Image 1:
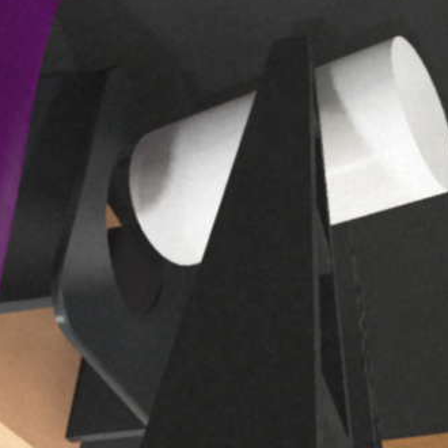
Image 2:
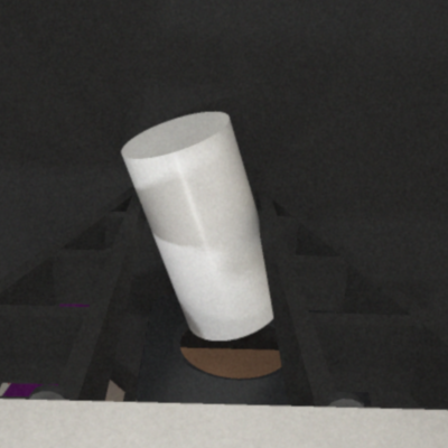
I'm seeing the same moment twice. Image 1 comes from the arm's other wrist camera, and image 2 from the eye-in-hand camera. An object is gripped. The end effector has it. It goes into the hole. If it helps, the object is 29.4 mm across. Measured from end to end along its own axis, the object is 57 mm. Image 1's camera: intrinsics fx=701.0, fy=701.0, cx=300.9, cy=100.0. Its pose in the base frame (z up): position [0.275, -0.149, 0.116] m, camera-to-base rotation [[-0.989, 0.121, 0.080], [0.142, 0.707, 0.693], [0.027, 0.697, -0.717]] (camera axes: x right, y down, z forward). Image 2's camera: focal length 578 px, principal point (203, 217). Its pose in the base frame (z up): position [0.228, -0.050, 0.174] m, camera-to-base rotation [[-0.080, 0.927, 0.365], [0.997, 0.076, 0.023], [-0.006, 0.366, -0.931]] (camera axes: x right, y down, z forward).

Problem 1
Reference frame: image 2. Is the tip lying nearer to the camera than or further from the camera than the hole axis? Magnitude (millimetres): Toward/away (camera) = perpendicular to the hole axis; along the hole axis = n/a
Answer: 8.0 mm further
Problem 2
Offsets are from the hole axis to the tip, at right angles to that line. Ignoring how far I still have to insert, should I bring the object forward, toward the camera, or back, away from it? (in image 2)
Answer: I should bring it forward.
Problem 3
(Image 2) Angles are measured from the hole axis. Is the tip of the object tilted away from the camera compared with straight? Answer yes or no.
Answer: yes
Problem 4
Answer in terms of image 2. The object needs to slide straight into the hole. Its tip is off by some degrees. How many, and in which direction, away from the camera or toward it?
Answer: 5.8 degrees, away from the camera.
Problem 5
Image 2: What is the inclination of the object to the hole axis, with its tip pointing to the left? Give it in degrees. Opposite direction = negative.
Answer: -18.2
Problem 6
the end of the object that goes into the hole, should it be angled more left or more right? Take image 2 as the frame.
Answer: left
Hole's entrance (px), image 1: (142, 232)
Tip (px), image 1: (176, 196)
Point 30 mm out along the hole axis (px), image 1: (285, 212)
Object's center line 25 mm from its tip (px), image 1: (276, 162)
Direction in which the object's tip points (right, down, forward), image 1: [-0.87, 0.32, 0.38]
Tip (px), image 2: (234, 307)
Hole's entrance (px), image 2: (235, 341)
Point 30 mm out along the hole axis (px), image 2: (240, 247)
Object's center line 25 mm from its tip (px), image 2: (210, 237)
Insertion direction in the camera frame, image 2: [-0.03, 0.93, 0.37]
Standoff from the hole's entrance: 6.4 mm
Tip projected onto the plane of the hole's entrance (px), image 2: (233, 326)
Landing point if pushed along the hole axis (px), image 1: (147, 200)
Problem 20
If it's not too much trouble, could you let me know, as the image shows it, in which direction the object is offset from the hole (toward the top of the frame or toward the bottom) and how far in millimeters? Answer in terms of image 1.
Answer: Toward the top of the frame, 6.5 mm
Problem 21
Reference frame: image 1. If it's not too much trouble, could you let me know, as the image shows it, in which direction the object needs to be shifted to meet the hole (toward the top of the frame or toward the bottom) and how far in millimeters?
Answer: Toward the bottom of the frame, 6.5 mm
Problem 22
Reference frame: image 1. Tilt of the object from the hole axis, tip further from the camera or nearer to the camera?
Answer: Further
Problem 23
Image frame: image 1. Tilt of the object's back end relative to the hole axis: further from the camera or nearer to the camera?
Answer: Nearer
